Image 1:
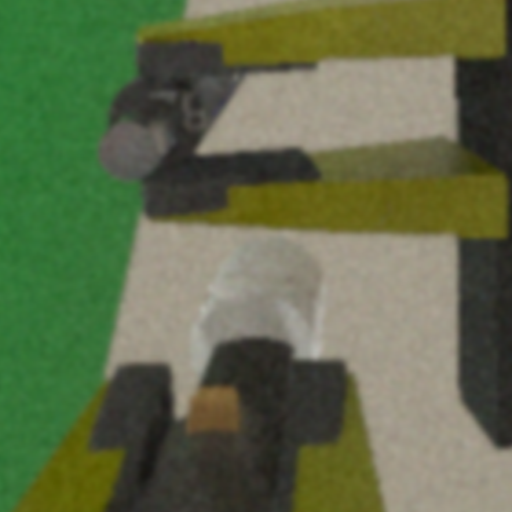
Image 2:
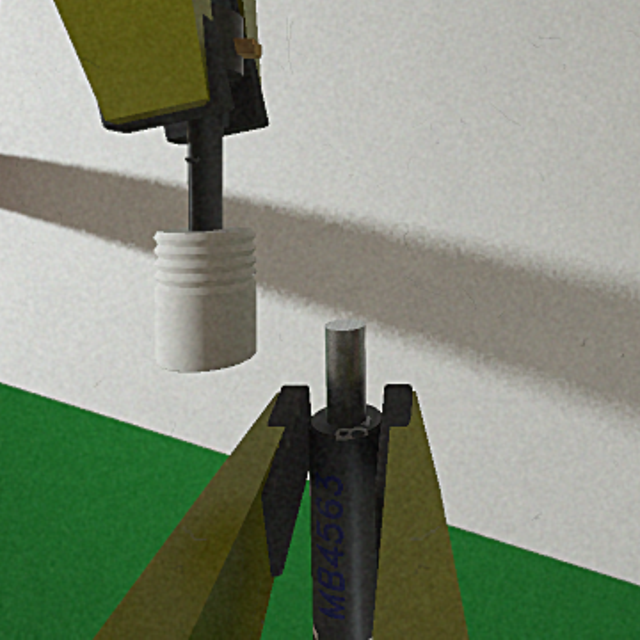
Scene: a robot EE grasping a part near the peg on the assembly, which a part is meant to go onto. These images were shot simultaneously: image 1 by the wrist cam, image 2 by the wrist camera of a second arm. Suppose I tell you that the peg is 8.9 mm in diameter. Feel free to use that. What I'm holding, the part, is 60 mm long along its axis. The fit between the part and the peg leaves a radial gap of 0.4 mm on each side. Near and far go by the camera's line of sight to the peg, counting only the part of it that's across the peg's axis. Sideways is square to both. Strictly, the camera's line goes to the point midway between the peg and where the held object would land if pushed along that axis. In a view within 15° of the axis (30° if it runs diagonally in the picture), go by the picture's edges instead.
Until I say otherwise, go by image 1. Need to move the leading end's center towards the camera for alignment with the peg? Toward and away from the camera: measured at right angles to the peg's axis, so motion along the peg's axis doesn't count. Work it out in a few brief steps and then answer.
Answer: Image 1: leading end at (270, 289), peg at (128, 152)
Image 2: leading end at (208, 356), peg at (345, 324)
Let g be the gap along the axis, d the offset away from image 1's camera, and s the offset to the right in image 1
s ≈ 28.3 mm
In image 1 it looks 0.7 mm out along the axis: 0.31 g + 0.91 d - 0.28 s = 0.7
In image 2 it looks -4.3 mm out along the axis: 0.96 g + 0.16 d - 0.22 s = -4.3
Solving: g = 0.5 mm, d = 9.3 mm
Answer: yes

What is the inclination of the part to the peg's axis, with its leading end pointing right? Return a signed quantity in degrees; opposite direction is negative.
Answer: +1

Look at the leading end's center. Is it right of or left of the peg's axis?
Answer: right
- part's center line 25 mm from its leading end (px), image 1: (251, 359)
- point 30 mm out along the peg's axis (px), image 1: (71, 210)
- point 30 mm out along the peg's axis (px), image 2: (342, 188)
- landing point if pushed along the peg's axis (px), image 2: (208, 357)
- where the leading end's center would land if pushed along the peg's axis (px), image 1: (270, 288)

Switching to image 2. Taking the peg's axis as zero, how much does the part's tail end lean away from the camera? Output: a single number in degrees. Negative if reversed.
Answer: 0

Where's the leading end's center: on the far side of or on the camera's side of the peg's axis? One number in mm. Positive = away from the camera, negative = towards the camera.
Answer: -14.1

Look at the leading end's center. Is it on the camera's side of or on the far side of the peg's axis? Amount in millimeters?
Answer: 14.1 mm to the camera's side
